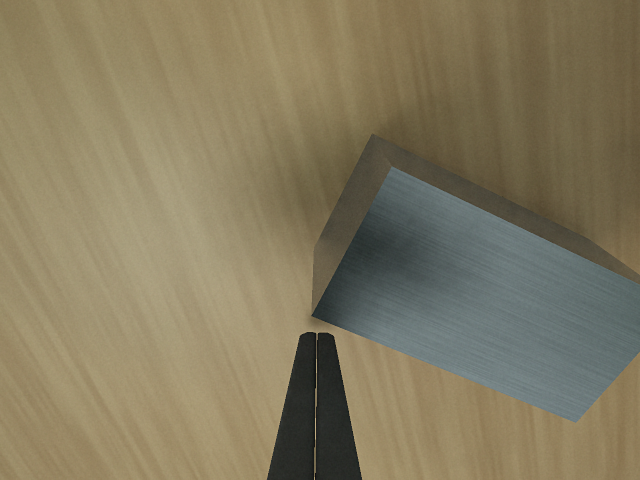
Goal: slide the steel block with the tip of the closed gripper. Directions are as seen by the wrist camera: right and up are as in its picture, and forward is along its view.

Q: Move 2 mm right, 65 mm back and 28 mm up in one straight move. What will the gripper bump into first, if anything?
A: The steel block
